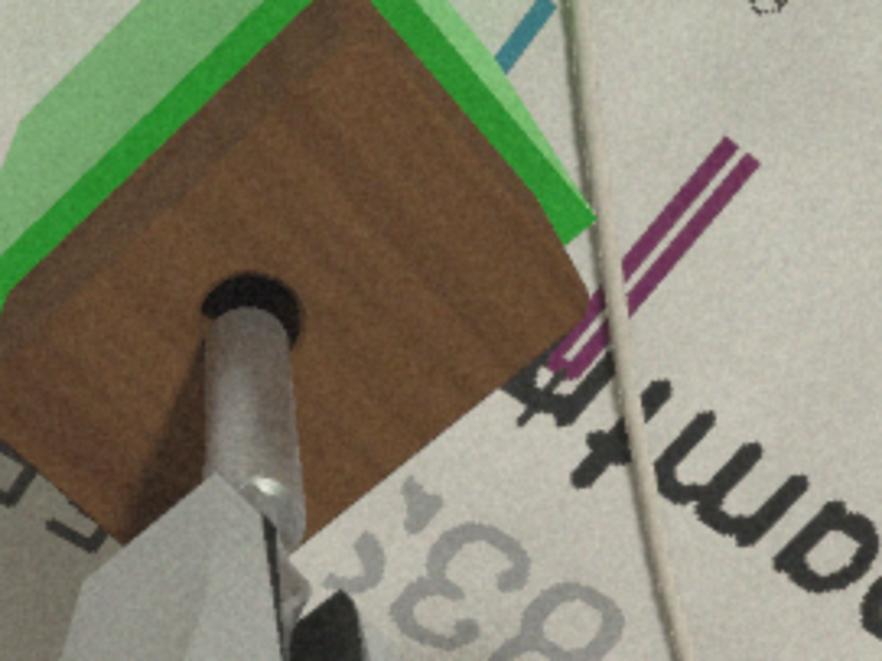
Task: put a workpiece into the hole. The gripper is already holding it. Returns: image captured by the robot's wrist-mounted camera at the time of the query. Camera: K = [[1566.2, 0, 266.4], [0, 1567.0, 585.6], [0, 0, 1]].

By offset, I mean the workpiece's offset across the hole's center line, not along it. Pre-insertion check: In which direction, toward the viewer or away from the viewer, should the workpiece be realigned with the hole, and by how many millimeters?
Toward the viewer, 0.8 mm
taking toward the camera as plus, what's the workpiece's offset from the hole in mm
-0.8 mm
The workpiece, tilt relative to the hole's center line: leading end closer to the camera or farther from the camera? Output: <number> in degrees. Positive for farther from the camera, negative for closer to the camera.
-0.1
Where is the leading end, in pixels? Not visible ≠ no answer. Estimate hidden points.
x=246, y=343
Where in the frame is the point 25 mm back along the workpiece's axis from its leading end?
x=253, y=490
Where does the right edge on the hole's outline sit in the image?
x=301, y=323
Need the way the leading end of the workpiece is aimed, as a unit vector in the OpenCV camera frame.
[-0.03, -0.53, 0.85]
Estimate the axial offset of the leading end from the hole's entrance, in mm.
1.7 mm
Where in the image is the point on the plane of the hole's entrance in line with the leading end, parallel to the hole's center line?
x=246, y=335
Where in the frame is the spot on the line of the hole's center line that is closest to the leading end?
x=250, y=334
